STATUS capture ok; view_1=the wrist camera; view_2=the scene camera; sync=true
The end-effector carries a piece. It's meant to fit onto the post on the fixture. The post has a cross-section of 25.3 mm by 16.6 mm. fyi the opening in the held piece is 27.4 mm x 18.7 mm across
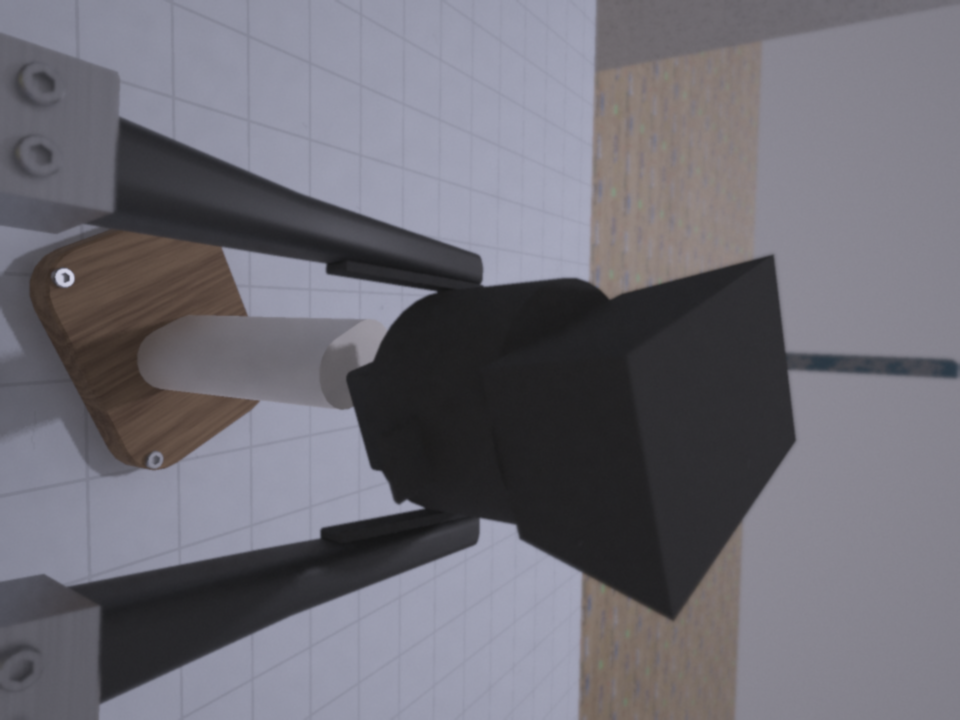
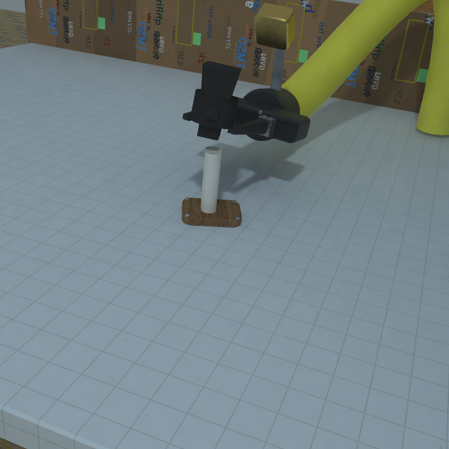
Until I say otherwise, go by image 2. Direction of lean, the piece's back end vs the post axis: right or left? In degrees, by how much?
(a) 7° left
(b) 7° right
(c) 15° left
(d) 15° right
b
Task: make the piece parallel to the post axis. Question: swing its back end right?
no
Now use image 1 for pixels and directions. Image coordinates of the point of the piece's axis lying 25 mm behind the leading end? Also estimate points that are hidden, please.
[498, 400]
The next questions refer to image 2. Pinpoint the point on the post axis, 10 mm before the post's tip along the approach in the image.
[214, 141]
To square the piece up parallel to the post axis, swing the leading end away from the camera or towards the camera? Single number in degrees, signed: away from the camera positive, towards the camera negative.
7
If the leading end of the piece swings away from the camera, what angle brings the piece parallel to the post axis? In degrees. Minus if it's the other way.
7
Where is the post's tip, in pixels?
[213, 150]
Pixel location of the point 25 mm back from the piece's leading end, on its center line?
[213, 111]
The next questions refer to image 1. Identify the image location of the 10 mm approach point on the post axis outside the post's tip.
[392, 365]
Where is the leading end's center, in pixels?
[409, 397]
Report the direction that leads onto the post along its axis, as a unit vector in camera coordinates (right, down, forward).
[-0.85, -0.05, 0.52]
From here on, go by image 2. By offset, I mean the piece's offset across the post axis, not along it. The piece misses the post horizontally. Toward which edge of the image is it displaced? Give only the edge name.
left
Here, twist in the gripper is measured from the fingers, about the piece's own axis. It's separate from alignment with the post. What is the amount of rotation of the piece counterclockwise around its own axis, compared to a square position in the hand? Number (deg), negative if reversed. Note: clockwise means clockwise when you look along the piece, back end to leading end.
21
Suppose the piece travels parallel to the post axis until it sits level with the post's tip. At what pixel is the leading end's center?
[207, 149]
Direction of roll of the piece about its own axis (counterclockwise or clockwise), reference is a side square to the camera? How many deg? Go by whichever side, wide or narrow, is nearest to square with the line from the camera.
3° clockwise
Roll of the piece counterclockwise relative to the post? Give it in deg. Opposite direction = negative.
-9
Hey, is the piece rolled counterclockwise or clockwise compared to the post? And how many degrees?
9° clockwise
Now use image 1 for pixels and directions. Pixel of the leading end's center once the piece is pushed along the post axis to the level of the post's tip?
[358, 392]
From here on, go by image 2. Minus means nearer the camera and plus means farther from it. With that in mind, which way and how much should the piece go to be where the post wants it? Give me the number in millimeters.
-2.3 mm
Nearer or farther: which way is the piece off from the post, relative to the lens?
Farther
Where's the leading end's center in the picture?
[208, 135]
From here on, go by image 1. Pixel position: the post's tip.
[358, 363]
